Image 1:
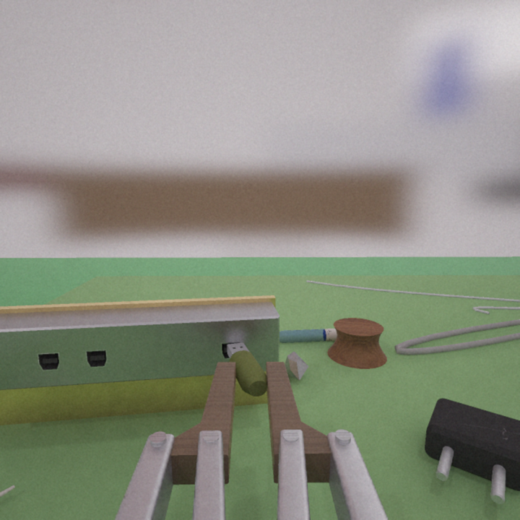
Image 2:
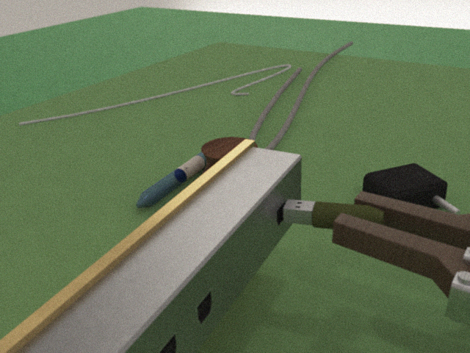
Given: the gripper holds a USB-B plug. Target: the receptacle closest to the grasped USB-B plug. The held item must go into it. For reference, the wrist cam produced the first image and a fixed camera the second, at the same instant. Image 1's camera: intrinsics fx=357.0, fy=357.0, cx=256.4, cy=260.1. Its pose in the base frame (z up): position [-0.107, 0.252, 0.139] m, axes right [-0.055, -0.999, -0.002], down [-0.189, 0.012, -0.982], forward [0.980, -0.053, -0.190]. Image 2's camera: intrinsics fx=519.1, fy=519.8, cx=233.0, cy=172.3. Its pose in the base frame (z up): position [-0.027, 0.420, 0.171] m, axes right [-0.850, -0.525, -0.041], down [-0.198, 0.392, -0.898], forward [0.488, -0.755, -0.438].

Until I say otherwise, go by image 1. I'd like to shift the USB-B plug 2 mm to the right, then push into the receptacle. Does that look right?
No. That move goes the wrong way. Tilt the USB-B plug's rear end 9.0° to the left, pivoting on its tip. Move the USB-B plug 2 mm to the left. Then slide it straight in.
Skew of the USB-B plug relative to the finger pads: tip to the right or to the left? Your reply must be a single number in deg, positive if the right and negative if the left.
-15.6
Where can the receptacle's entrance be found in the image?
(230, 350)
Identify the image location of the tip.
(235, 350)
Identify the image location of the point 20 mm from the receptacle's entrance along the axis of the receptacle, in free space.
(233, 370)
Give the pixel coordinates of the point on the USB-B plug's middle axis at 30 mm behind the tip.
(251, 378)
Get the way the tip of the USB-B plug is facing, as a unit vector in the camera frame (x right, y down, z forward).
[-0.29, -0.14, 0.95]
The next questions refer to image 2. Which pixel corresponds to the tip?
(285, 211)
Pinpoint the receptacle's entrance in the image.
(280, 214)
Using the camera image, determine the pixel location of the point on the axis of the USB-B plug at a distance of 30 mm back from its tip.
(359, 218)
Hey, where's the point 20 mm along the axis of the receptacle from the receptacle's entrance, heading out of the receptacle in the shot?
(328, 224)
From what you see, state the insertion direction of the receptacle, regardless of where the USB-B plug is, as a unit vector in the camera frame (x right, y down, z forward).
[-0.89, -0.17, 0.42]
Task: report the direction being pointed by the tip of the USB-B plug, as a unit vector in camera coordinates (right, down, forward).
[-0.95, -0.07, 0.32]
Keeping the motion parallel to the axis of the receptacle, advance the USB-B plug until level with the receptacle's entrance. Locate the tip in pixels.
(282, 211)
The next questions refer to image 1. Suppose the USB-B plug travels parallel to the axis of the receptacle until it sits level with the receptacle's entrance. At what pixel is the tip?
(235, 349)
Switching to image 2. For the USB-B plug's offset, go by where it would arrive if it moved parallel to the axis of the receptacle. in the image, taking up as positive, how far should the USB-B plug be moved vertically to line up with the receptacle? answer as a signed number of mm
-2 mm
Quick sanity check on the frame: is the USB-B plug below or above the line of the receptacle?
Above
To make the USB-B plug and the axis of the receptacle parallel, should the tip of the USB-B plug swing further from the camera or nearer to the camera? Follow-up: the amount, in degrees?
Further, 6.2°
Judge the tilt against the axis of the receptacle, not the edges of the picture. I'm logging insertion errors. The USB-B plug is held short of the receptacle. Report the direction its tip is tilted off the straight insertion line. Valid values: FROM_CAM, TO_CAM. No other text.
TO_CAM
